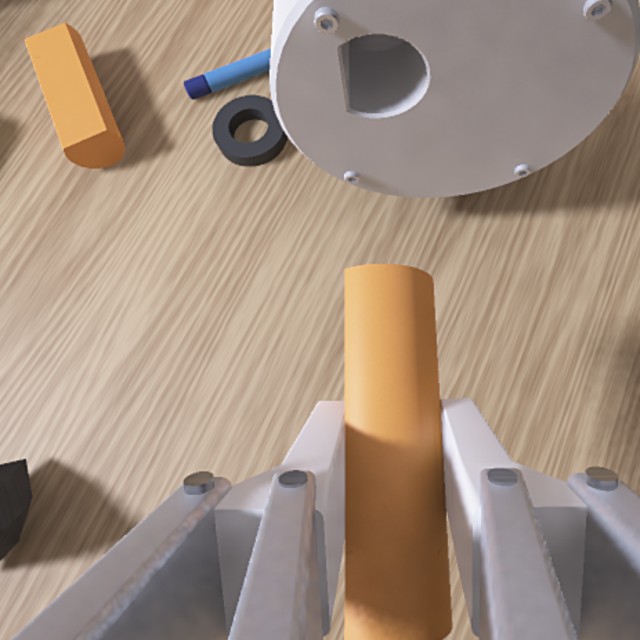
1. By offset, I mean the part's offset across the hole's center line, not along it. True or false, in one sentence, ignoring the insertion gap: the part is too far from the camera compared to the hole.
False, it is not too far from the camera.
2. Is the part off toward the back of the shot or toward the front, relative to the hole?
Toward the front
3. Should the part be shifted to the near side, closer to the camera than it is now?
No
